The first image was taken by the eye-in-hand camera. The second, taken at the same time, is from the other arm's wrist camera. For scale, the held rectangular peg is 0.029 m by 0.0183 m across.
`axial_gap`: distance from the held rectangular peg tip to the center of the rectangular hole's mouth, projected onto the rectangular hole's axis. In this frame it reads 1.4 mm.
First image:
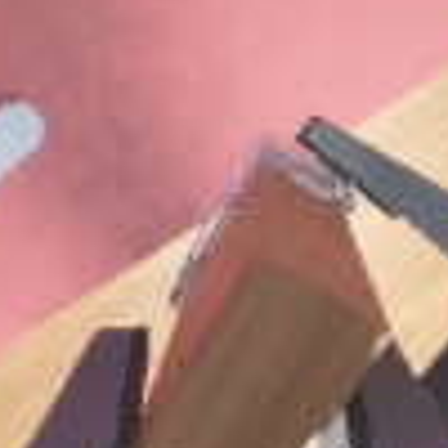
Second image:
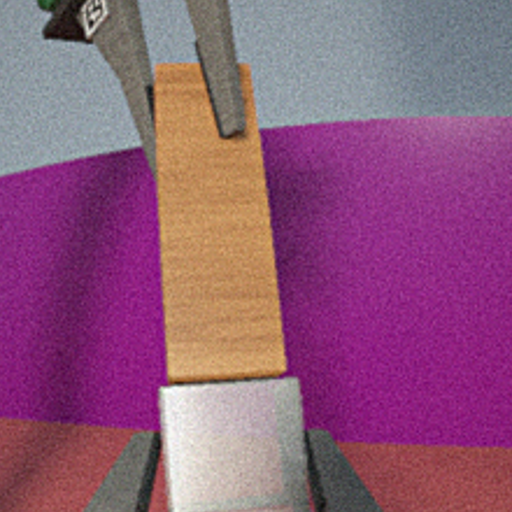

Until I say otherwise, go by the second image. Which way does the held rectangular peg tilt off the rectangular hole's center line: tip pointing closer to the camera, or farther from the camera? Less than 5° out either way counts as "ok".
ok

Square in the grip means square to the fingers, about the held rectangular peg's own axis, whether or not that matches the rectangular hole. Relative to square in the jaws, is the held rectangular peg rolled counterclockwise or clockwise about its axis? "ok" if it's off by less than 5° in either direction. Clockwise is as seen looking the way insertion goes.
clockwise

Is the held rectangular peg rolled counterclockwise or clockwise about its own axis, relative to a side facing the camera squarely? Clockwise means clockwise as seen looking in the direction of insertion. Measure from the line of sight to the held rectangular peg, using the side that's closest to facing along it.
counterclockwise
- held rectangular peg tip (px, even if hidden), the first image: (265, 243)
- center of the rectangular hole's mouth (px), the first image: (266, 242)
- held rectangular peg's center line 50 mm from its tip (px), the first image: (262, 302)
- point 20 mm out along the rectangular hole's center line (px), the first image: (265, 262)
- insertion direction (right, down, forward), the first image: [0.05, -0.17, 0.98]
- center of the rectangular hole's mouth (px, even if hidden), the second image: (225, 388)
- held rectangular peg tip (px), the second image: (224, 383)
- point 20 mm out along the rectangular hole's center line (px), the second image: (218, 314)
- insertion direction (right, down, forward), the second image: [0.09, 0.99, -0.14]
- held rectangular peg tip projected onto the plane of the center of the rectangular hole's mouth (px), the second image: (225, 388)
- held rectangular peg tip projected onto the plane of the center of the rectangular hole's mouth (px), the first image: (265, 242)
